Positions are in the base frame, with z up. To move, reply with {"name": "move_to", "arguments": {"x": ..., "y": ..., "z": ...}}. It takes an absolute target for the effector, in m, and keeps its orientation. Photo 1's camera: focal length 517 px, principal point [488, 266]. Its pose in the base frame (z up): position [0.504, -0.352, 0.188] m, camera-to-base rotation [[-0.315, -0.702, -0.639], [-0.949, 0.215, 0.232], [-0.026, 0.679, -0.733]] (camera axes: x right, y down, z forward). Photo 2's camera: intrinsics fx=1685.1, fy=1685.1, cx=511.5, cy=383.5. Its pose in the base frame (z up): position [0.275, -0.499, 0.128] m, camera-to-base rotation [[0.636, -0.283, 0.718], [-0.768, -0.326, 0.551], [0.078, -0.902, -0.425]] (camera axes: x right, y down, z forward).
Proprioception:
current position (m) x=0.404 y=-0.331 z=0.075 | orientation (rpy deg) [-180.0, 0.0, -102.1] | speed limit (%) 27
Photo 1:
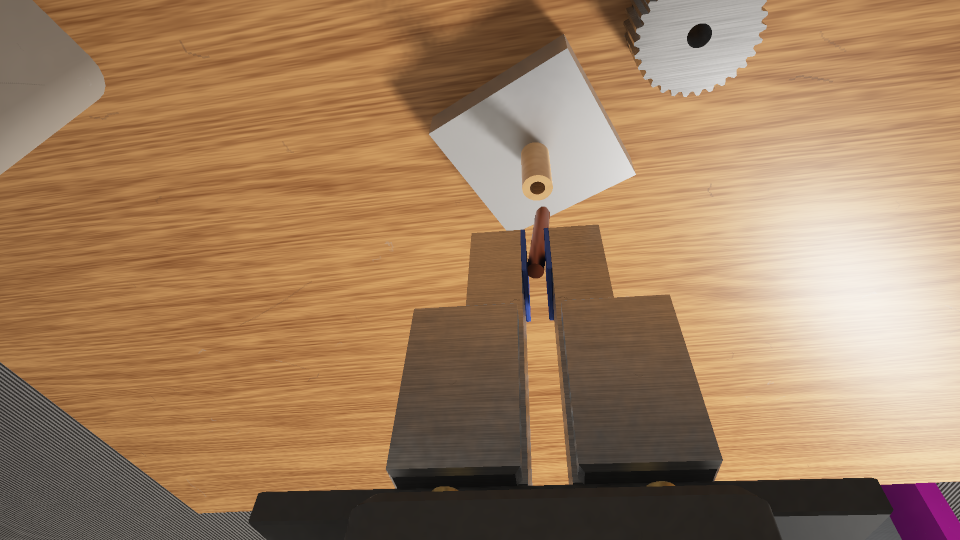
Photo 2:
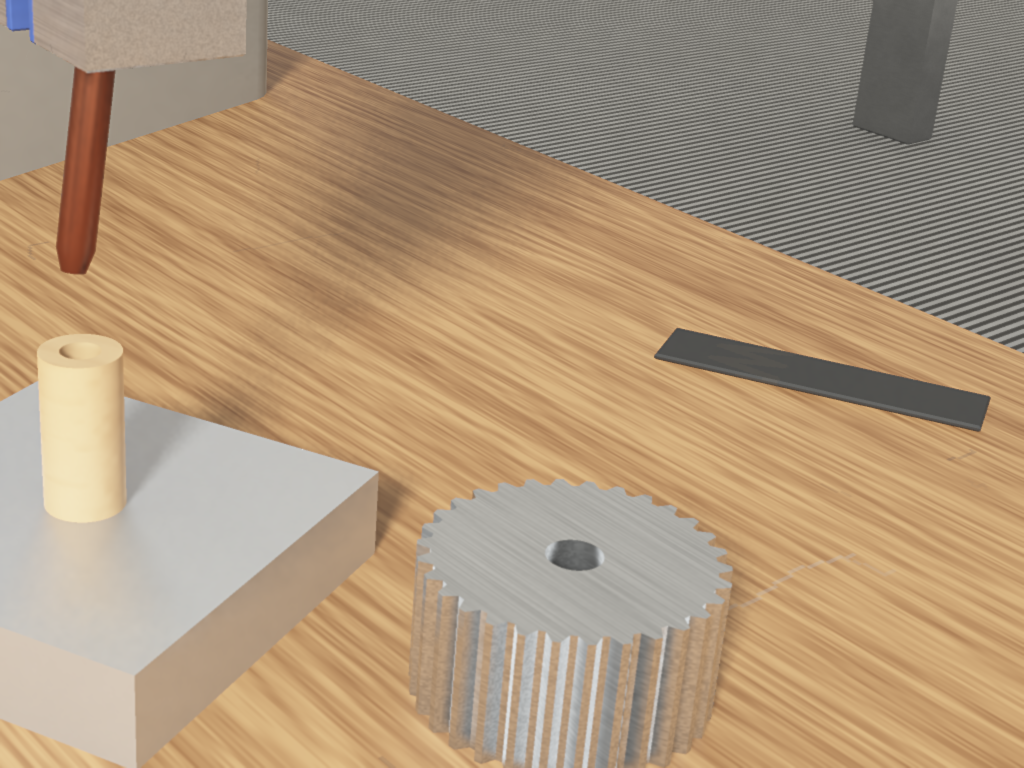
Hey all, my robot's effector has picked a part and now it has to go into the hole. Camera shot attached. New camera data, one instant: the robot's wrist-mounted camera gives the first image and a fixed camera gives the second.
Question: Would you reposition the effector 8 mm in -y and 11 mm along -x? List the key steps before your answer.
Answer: Now at x=0.404 y=-0.331 z=0.075
Move by x=-0.011 y=-0.008 z=0.000
x: 0.404 - 0.011 = 0.393
y: -0.331 - 0.008 = -0.339
z: 0.075 + 0.000 = 0.075
So: {"name": "move_to", "arguments": {"x": 0.393, "y": -0.339, "z": 0.075}}

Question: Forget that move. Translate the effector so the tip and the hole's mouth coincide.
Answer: {"name": "move_to", "arguments": {"x": 0.405, "y": -0.330, "z": 0.063}}
